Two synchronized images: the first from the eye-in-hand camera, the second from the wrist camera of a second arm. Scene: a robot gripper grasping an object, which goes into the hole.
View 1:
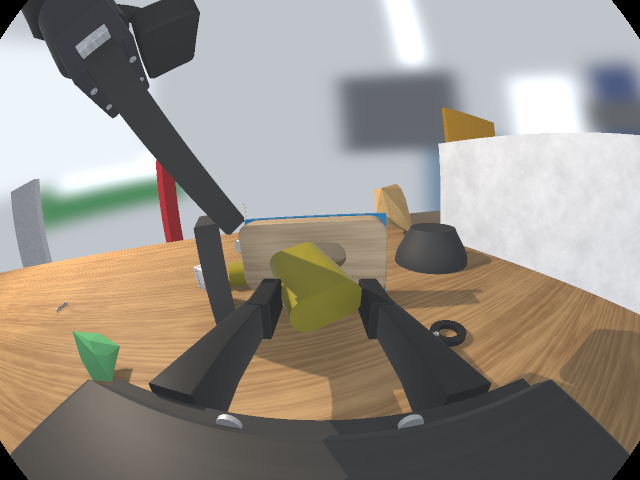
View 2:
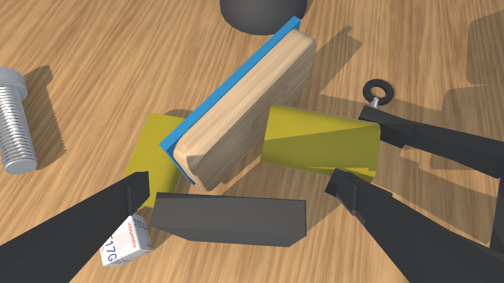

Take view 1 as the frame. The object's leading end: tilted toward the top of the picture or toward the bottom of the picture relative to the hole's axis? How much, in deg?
2° up
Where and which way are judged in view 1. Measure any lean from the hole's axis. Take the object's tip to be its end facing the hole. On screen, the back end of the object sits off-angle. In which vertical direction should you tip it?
Up
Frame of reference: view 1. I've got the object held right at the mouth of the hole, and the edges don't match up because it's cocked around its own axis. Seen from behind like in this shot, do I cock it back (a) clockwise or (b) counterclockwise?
a
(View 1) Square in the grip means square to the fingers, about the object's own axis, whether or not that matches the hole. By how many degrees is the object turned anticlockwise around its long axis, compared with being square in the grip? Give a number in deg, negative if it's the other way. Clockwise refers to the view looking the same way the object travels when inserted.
15
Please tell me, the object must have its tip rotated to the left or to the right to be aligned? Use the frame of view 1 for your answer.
To the right.
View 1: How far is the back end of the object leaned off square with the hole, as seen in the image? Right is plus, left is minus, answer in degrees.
29°
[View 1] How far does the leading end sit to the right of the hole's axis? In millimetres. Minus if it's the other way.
-17
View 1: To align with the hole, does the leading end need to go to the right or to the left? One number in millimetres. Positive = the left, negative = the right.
-17
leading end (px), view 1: (295, 259)
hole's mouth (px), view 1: (319, 255)
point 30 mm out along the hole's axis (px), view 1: (311, 270)
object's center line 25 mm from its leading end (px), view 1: (304, 272)
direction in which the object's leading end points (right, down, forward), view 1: [-0.33, -0.27, 0.90]
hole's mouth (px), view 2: (270, 107)
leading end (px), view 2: (265, 132)
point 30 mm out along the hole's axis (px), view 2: (306, 132)
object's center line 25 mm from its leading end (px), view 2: (303, 139)
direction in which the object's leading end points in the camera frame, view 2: [-0.98, -0.19, 0.05]
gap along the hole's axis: 9 mm
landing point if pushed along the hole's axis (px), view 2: (254, 124)
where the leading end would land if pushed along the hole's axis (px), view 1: (298, 255)
